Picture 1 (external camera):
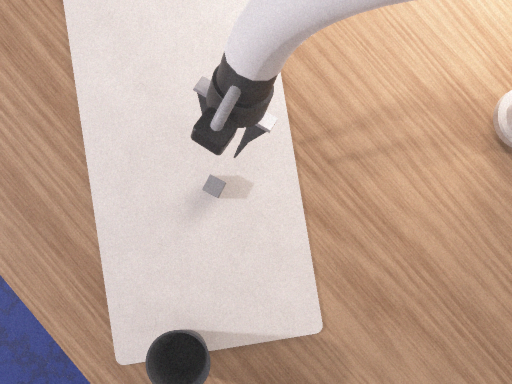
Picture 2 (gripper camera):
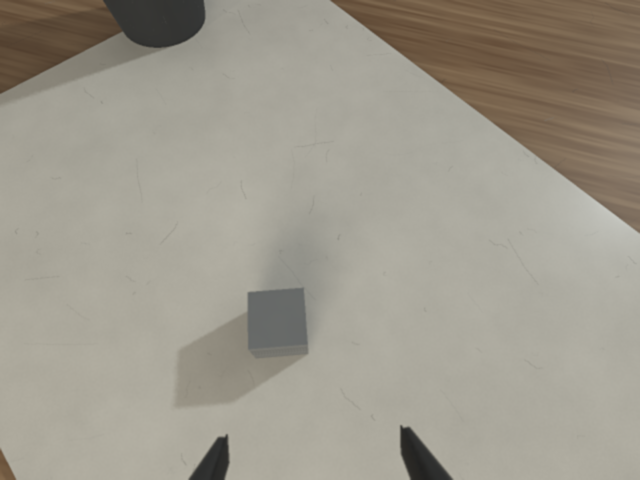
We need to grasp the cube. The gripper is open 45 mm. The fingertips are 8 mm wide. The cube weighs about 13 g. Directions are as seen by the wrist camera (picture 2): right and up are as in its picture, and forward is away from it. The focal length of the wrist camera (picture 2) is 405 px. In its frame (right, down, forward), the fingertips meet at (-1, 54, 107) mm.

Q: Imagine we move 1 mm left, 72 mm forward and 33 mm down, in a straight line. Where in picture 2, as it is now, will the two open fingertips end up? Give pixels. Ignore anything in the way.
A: (263, 438) and (365, 433)

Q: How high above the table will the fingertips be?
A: -7 mm

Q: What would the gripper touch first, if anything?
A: The table

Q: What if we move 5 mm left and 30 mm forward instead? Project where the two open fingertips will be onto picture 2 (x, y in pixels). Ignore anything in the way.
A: (235, 402) and (369, 395)

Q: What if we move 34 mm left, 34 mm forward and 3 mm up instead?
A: (154, 388) and (284, 381)
